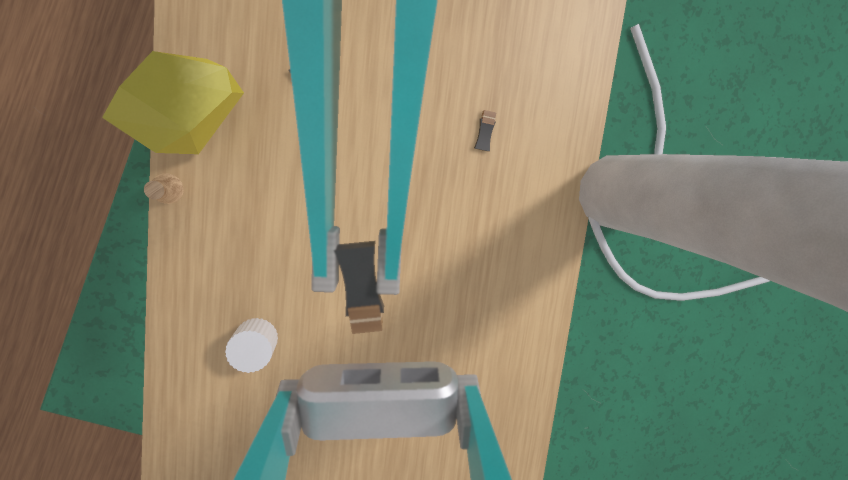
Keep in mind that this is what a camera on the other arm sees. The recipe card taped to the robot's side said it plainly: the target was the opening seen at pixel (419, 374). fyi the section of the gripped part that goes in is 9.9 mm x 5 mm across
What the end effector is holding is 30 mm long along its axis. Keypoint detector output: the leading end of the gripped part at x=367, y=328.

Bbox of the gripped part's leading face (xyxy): [352, 322, 382, 333]
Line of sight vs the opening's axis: 49°
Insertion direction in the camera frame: [-0.01, 0.92, 0.40]
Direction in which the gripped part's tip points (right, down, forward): [0.08, 0.91, 0.40]
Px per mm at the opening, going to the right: 3.4
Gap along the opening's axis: 3.3 mm
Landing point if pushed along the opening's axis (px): x=368, y=336
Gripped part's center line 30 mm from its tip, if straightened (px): x=363, y=245
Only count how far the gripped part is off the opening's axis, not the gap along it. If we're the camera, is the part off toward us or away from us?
away from us
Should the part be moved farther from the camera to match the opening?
No
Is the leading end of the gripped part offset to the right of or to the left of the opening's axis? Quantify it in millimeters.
Left, 15.7 mm
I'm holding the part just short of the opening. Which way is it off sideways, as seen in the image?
Left.
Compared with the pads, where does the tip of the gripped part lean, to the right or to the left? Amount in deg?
Right, 9°
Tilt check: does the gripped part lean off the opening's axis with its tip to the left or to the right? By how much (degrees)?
Right, 5°
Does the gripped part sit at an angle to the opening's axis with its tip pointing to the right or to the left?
Right
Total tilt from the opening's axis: 5°
